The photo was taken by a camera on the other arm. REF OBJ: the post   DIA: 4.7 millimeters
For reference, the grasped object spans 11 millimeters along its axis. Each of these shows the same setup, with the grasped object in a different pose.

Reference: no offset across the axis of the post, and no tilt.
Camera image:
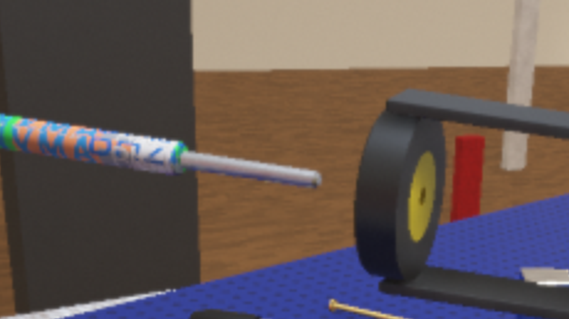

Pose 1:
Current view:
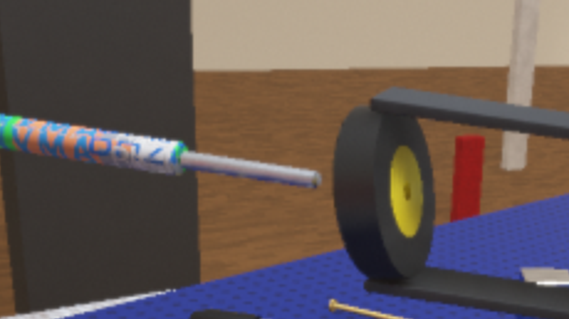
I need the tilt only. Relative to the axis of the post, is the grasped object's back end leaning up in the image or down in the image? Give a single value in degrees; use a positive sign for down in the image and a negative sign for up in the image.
-11

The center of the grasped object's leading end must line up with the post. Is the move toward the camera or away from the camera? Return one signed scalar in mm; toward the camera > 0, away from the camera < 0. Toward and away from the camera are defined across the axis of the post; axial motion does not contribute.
-2

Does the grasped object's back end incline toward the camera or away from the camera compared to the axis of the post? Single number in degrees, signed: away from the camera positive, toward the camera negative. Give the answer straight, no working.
-4

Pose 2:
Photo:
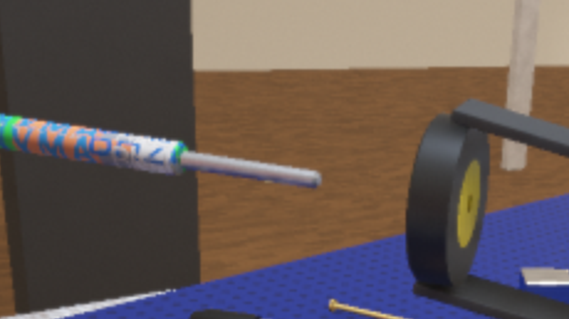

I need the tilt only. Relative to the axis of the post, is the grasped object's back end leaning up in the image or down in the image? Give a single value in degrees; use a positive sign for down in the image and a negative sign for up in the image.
0

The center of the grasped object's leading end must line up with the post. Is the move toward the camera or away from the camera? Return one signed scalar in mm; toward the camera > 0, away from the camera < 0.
+4

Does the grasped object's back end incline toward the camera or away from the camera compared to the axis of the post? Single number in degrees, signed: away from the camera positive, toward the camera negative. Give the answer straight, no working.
0

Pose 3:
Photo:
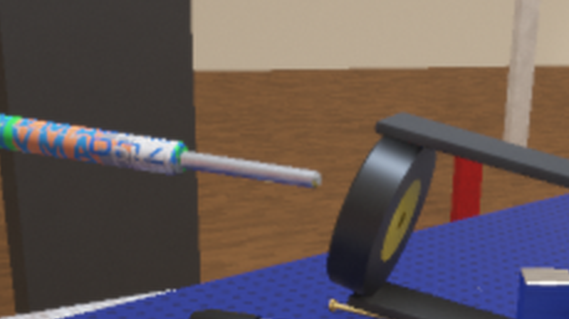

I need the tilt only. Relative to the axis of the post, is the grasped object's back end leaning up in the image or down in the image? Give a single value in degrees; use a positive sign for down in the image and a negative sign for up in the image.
+14

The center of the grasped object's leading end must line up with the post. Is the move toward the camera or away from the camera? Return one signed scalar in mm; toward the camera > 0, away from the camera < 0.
+5

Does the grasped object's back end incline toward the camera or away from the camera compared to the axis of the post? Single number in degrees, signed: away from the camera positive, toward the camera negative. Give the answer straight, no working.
+4

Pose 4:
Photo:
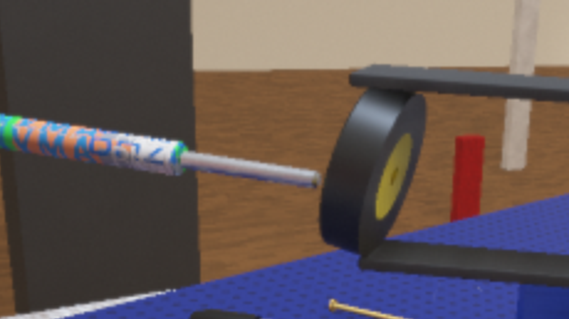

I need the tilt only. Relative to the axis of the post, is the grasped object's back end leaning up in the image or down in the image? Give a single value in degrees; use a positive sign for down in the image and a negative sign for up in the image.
+11

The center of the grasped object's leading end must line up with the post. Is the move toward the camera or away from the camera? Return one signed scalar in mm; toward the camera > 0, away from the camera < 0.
-2

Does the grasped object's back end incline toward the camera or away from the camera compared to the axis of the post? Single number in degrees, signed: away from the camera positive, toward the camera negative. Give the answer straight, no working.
+3

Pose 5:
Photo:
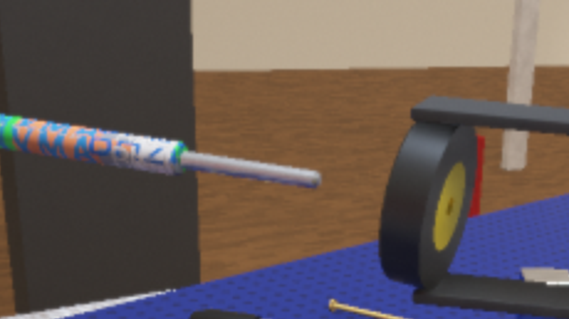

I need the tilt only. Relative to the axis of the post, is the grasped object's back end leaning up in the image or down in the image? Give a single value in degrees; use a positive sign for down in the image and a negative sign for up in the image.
+5

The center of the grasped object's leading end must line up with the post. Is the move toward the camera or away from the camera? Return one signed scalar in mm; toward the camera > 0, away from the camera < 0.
-2

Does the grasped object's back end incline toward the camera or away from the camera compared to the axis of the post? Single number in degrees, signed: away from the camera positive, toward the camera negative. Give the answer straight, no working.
-1

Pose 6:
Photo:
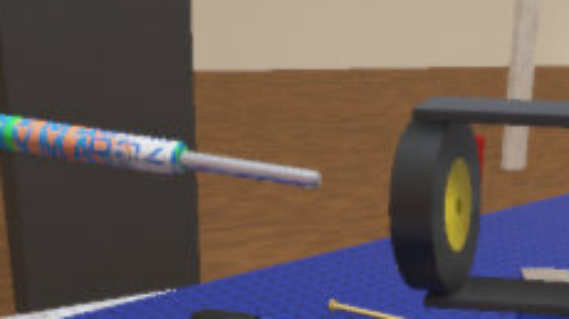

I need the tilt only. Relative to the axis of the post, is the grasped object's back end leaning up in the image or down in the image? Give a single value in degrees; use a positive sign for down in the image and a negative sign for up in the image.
-6

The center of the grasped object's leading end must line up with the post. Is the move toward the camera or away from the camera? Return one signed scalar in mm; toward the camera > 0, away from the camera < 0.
-6

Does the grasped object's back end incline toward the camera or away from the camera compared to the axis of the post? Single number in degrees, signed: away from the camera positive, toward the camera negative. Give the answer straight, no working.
-3
